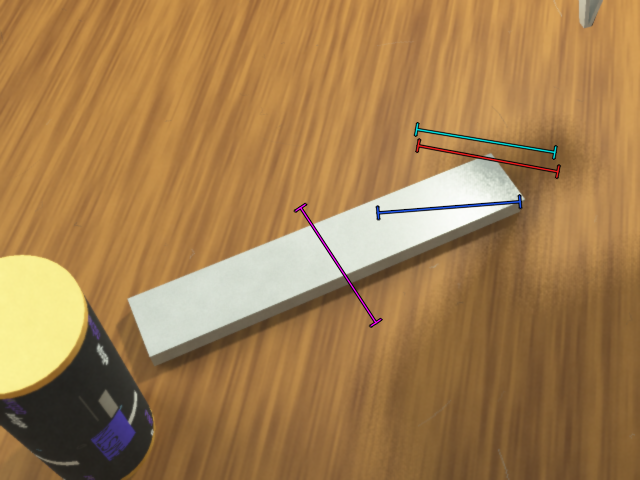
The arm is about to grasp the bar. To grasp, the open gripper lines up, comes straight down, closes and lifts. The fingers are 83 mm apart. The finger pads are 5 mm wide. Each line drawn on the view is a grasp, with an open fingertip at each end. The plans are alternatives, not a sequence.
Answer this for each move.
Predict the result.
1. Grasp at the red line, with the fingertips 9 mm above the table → It slips out as the fingers close.
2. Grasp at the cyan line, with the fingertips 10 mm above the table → The fingers miss it, and close on air.
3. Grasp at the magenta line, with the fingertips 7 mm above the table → It's held firmly, and lifts cleanly.
